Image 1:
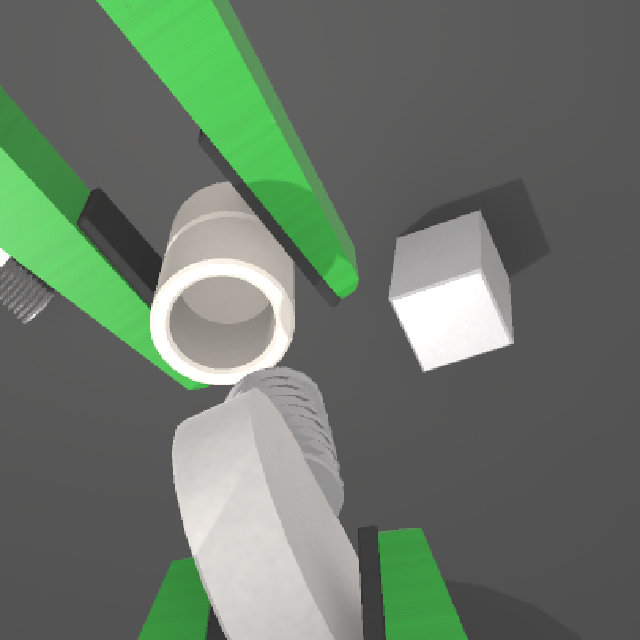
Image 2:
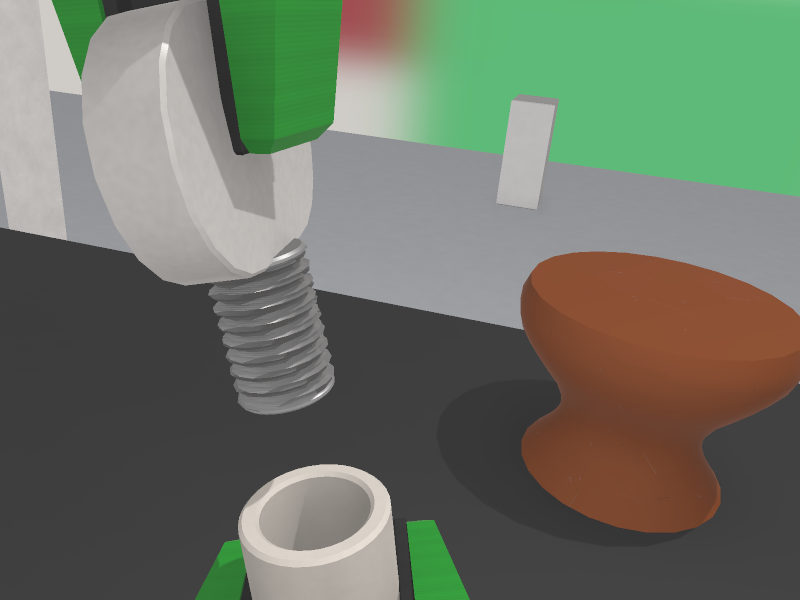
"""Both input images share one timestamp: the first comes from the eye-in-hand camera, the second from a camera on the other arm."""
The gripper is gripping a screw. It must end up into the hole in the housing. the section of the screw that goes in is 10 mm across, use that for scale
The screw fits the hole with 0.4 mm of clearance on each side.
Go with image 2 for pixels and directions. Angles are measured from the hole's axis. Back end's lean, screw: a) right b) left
b
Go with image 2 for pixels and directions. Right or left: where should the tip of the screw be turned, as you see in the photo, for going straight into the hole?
left
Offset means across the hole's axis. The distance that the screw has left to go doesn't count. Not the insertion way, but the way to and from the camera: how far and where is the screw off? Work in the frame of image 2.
6.6 mm too far from the camera
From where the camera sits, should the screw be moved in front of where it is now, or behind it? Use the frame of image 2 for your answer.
in front
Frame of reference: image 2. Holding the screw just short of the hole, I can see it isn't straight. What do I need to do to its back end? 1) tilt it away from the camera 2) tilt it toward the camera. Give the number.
2
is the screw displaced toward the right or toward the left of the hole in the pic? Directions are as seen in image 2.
toward the left
